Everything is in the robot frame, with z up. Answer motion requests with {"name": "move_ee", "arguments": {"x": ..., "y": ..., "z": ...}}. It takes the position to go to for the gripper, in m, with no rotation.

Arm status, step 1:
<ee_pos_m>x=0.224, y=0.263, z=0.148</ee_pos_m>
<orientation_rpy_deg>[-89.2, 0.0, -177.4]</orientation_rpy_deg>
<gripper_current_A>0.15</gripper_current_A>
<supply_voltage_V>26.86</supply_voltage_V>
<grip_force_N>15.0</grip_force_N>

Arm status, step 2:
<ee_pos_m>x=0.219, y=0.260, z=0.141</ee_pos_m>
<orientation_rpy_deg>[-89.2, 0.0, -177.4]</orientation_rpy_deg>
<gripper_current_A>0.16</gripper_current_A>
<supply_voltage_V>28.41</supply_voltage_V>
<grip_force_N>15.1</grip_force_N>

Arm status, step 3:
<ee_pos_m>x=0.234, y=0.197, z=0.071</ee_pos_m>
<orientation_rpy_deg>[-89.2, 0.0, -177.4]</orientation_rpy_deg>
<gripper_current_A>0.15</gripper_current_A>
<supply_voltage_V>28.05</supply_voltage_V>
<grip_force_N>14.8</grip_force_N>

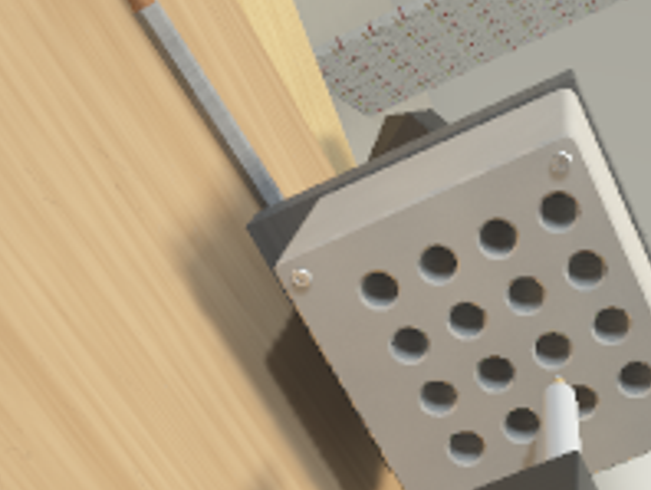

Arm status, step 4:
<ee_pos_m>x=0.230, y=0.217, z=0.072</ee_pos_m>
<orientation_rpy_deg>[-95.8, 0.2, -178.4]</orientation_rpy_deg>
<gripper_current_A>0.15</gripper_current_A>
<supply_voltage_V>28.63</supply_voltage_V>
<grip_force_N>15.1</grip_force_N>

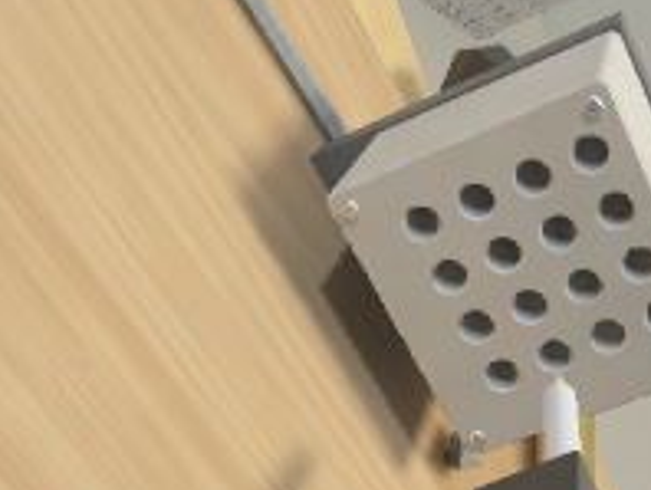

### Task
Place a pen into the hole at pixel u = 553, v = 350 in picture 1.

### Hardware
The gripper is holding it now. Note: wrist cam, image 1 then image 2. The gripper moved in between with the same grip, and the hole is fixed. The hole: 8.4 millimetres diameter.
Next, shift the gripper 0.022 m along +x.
{"name": "move_ee", "arguments": {"x": 0.252, "y": 0.217, "z": 0.072}}
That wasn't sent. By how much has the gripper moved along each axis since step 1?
x=0.006, y=-0.046, z=-0.076
